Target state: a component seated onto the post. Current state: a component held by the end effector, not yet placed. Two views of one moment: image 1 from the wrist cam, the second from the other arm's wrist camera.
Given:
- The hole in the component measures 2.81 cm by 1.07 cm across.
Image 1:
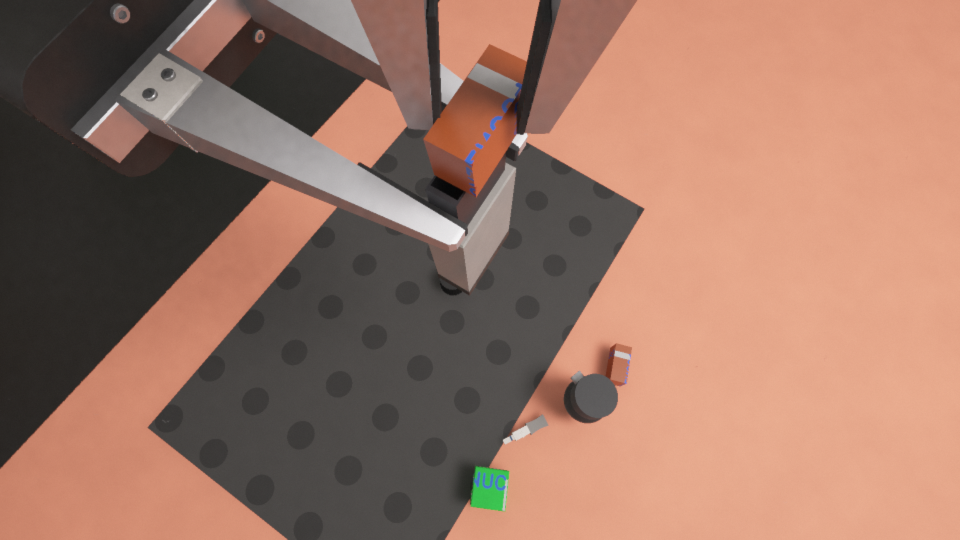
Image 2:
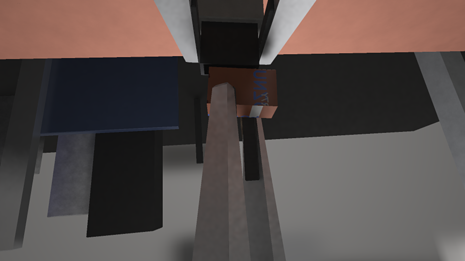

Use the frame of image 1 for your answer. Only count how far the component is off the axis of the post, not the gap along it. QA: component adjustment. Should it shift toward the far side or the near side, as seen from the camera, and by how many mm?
Near side, 4.0 mm
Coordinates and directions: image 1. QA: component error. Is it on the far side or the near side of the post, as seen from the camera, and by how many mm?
Far side, 4.0 mm
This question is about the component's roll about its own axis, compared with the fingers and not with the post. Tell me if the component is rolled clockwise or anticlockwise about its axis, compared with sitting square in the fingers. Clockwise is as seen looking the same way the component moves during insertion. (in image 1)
clockwise
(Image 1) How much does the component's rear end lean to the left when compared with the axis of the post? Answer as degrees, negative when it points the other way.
2
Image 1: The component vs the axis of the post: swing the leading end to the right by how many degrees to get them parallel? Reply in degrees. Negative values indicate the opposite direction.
-2
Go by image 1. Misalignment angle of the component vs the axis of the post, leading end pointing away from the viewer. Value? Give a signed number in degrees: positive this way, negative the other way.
0
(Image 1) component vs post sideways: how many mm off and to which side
4.9 mm, right
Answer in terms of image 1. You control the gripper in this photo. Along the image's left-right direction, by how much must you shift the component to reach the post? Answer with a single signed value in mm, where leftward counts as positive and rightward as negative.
+4.9 mm
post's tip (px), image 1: (467, 159)
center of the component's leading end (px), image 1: (484, 142)
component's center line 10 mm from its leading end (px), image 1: (482, 122)
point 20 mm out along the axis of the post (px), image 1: (464, 117)
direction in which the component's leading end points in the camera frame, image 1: [0.05, 0.27, 0.96]
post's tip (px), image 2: (229, 70)
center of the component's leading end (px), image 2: (241, 75)
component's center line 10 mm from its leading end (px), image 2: (241, 94)
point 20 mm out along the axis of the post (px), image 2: (229, 108)
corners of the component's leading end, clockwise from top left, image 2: (209, 66), (276, 69), (270, 84), (210, 81)
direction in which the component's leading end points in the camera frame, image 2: [0.02, -0.94, 0.34]
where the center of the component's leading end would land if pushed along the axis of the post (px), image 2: (241, 72)
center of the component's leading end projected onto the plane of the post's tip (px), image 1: (484, 145)
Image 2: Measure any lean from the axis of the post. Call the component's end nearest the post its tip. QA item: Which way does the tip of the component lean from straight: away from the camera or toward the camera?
The tip leans 2° away from the camera.
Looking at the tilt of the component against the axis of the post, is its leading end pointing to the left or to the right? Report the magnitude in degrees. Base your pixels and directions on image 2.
2° right
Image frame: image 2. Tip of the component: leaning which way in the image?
Right
